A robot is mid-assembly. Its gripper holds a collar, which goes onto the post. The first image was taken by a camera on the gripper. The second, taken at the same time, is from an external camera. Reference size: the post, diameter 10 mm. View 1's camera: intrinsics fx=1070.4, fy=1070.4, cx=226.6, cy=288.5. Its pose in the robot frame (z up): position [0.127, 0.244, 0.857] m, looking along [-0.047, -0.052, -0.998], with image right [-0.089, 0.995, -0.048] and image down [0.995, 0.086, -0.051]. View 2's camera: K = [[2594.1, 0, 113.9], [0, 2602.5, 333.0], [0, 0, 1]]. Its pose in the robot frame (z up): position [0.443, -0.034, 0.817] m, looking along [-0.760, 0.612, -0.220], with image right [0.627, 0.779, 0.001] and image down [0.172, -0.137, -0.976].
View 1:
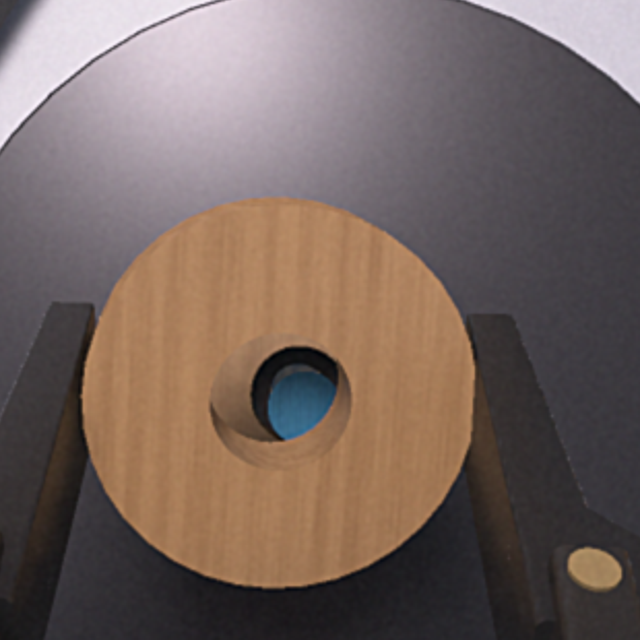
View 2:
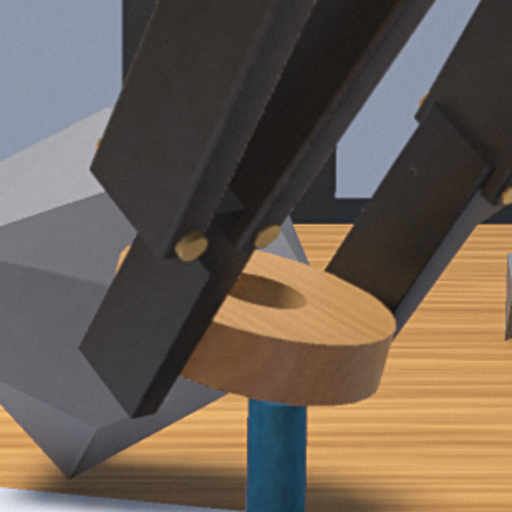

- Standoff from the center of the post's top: 8.2 mm
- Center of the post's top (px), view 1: (305, 408)
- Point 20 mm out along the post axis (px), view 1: (309, 418)
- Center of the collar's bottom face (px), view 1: (272, 379)
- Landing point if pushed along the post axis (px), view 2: (241, 398)
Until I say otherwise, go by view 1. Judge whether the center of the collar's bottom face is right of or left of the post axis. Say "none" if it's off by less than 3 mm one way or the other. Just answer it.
Left
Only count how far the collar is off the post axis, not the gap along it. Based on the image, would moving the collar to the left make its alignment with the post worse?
Yes
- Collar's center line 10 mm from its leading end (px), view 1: (280, 401)
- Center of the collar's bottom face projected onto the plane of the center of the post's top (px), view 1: (273, 377)
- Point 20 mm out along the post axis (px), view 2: (279, 279)
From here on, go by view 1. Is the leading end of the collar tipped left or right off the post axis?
Left
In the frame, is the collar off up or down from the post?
up
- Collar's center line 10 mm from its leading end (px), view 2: (256, 293)
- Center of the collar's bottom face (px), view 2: (242, 349)
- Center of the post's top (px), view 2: (277, 398)
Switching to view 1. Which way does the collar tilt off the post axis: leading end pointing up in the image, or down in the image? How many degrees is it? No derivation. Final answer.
Up, 13°
